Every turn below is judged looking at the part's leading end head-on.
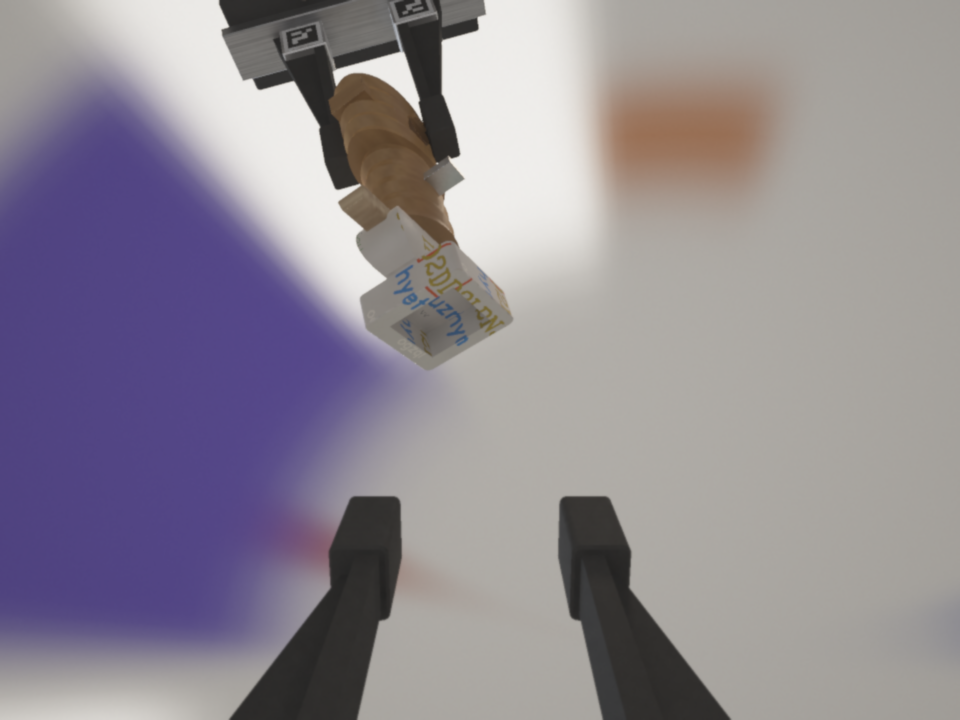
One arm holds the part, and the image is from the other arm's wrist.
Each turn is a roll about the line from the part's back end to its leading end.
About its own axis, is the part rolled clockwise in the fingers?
No
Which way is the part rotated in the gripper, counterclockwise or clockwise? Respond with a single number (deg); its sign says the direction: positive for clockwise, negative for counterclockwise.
-23
